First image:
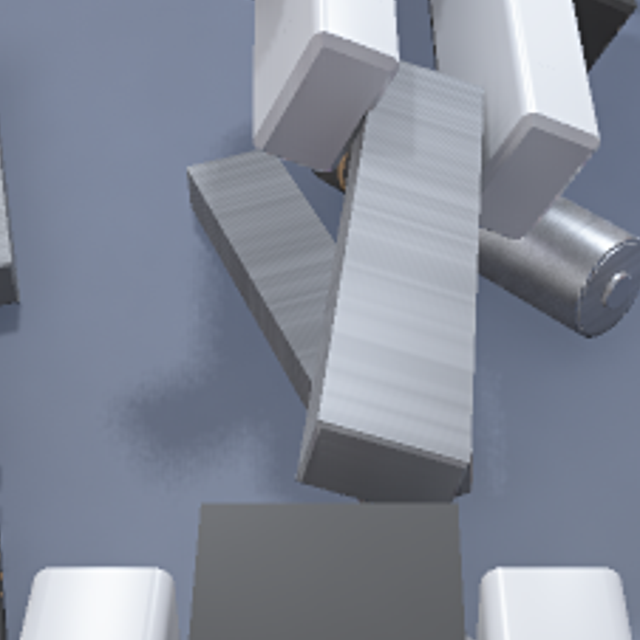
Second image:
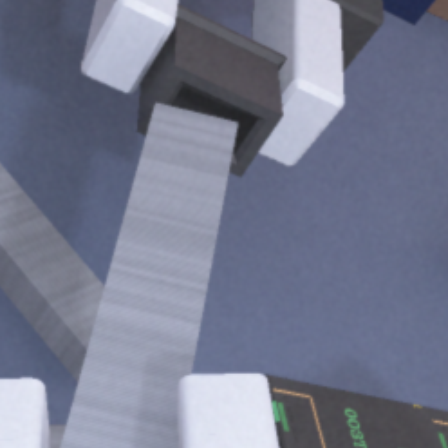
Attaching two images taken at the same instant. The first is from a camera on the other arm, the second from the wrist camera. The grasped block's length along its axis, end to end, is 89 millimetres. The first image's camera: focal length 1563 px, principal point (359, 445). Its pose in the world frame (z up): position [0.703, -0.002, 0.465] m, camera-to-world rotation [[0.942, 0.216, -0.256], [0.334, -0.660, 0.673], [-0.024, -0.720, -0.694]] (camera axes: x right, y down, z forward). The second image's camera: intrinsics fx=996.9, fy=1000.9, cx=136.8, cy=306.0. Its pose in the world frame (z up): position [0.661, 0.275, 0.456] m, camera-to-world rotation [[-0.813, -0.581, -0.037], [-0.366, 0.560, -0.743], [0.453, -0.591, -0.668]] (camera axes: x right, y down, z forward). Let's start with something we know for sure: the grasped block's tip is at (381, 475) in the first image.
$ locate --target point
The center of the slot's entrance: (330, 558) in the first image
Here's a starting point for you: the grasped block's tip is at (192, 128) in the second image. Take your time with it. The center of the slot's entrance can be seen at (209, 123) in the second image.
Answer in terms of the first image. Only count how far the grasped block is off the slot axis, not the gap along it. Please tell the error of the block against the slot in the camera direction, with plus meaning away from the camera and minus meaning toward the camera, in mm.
-3 mm

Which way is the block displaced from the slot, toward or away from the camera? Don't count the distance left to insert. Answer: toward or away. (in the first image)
toward

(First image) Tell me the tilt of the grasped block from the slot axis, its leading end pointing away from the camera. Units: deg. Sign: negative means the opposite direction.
-9

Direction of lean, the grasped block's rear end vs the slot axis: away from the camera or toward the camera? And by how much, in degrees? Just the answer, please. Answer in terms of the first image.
Away, 9 degrees

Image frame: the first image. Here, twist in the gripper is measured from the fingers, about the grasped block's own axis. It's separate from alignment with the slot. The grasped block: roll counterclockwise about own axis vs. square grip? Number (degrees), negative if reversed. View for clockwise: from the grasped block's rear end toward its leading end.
-9

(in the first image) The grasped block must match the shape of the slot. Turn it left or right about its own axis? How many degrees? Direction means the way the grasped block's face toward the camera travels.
Left, 16 degrees

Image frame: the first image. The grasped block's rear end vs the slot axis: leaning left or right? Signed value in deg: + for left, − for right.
-4

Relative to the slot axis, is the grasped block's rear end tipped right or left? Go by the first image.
Right
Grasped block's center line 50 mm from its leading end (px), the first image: (407, 228)
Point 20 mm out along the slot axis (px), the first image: (332, 415)
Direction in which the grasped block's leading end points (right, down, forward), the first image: [-0.08, 0.62, -0.78]
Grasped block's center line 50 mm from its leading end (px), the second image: (148, 320)
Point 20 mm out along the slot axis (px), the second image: (210, 181)
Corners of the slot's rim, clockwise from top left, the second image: (182, 87), (258, 122), (234, 158), (160, 125)
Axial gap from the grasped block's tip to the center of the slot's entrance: 9 mm
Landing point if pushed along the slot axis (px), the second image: (192, 104)
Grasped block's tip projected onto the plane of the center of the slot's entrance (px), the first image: (382, 542)

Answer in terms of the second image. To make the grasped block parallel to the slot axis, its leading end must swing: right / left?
Left

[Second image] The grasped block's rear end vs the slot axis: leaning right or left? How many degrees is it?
Left, 8 degrees
